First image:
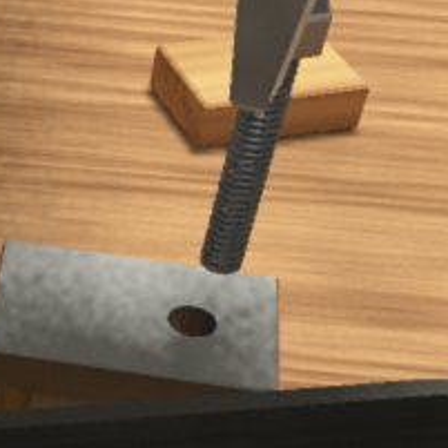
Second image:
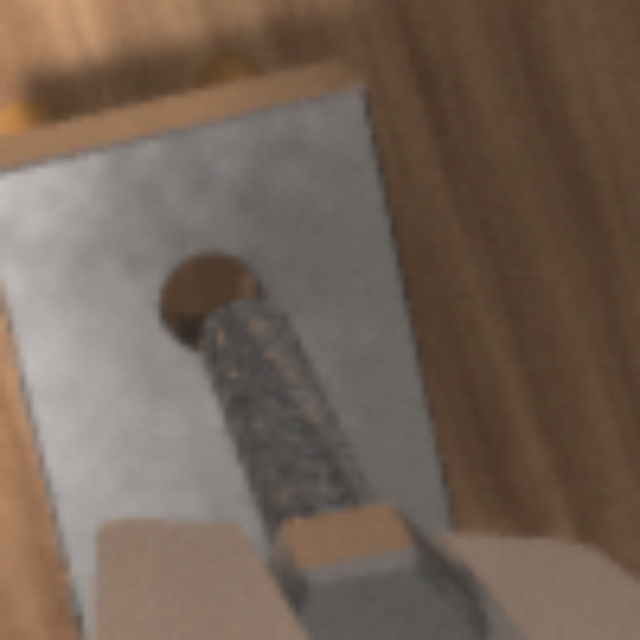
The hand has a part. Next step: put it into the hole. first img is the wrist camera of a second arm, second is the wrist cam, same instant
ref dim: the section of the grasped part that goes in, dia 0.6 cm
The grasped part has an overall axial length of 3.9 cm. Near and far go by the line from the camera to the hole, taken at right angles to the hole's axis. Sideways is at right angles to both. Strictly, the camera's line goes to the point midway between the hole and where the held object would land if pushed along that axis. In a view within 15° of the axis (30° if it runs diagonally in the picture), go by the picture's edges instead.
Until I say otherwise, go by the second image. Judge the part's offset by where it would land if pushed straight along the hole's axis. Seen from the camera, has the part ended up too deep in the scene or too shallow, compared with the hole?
Too shallow

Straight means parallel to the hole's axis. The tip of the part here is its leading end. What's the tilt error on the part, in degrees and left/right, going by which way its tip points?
2° right

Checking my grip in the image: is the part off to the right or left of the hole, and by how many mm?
Right, 1 mm
